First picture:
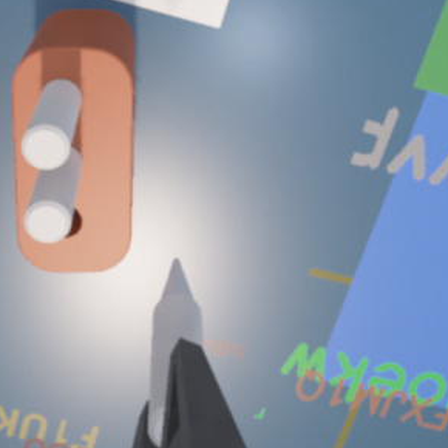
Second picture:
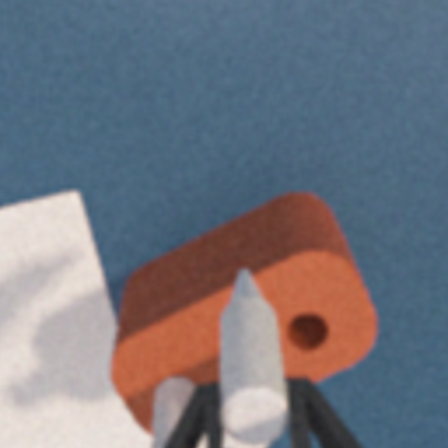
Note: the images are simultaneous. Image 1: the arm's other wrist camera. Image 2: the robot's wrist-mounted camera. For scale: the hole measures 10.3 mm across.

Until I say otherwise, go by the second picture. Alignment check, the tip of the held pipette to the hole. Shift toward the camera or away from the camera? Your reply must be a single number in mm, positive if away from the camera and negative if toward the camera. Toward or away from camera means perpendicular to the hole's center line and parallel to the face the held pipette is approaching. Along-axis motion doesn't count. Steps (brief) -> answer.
The second picture: tip at [244, 273], hole at [307, 332]
The first picture: tip at [176, 261], hole at [63, 221]
Let g be the gap along the axis, d the offset away from the second picture's camera, and s the offset to the right in the second picture
s ≈ -11.5 mm
In the second picture it looks -15.0 mm out along the axis: 0.4 g + 0.92 d + 0.05 s = -15.0
In the first picture it looks 4.3 mm out along the axis: 0.45 g - 0.07 d + 0.89 s = 4.3
Solving: g = 28.0 mm, d = -27.8 mm
So: 27.8

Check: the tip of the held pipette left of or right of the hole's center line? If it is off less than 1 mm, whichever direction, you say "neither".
Left

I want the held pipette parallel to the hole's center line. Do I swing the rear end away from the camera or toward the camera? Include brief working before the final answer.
If it were straight, the held pipette would be seen about 20° from end-on
It's seen about 22° from end-on
Its rear end leans 22 - 20 = 2° away from the camera, so its tip points toward the camera
So: Toward

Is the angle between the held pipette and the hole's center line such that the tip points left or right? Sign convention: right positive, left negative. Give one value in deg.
1
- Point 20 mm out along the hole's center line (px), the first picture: [56, 257]
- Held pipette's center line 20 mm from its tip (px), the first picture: [177, 304]
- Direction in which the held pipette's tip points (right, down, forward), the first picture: [0.00, -0.27, 0.96]
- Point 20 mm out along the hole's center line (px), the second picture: [316, 366]
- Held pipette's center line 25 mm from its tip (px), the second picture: [248, 323]
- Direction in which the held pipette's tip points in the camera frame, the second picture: [0.02, -0.48, 0.88]
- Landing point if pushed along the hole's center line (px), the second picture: [239, 232]
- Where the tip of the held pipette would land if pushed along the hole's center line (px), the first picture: [172, 211]

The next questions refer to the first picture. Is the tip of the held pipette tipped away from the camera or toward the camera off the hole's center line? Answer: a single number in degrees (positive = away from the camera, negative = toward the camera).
1

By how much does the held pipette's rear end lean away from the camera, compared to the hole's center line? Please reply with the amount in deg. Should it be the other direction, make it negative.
-1
